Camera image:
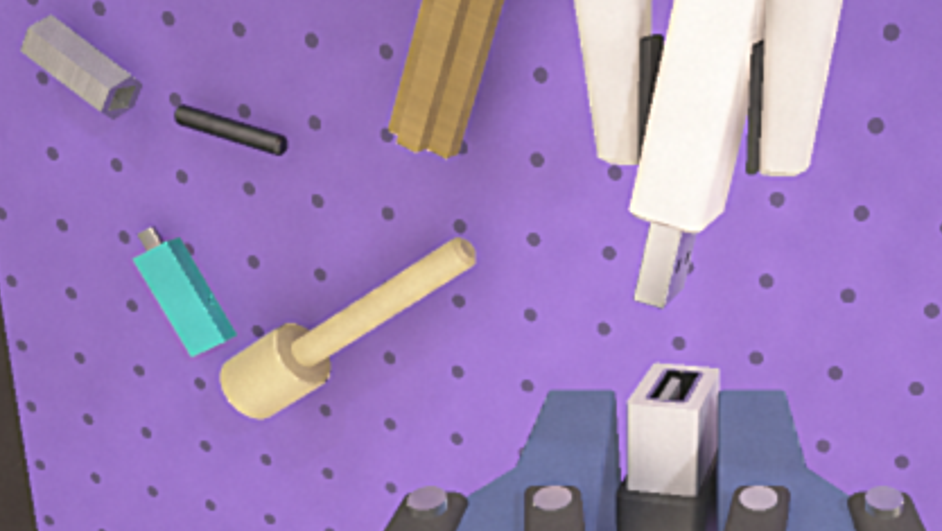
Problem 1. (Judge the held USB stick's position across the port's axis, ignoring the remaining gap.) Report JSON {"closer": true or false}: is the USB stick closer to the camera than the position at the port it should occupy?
{"closer": false}

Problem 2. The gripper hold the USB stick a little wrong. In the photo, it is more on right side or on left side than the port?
Left side

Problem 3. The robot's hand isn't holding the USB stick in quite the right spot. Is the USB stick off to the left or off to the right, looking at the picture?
It's off to the left.

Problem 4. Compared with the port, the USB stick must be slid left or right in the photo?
Right

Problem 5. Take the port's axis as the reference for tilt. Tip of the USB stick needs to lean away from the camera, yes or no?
No

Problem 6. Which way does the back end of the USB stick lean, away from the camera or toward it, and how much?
Toward the camera, 2 degrees.

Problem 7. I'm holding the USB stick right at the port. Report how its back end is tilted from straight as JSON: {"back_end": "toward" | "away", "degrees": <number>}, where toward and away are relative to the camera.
{"back_end": "toward", "degrees": 2}

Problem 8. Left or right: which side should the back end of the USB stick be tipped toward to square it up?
Left

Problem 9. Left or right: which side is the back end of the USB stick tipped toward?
Right

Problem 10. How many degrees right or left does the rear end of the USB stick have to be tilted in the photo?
12° left.
